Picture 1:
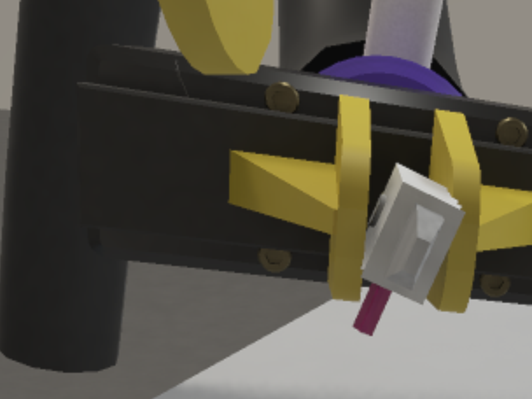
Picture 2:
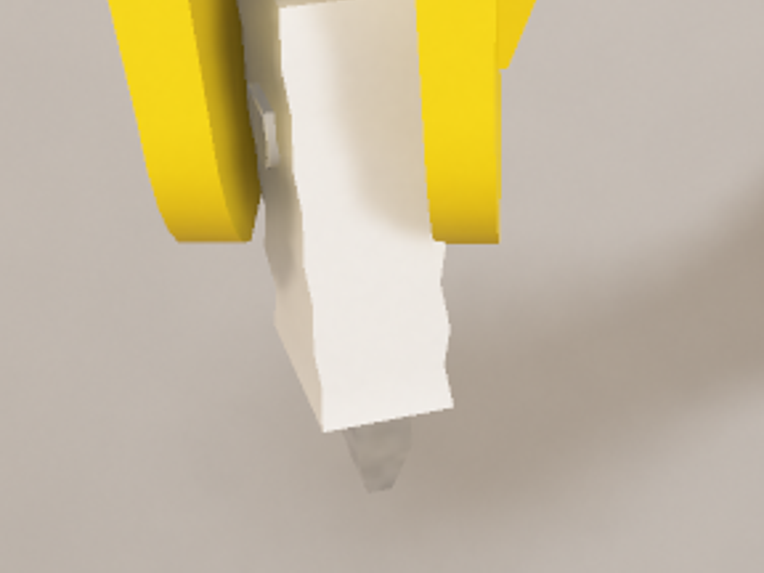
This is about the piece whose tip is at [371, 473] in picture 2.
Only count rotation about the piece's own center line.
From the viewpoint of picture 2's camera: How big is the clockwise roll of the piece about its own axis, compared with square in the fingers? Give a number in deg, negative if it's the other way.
-19
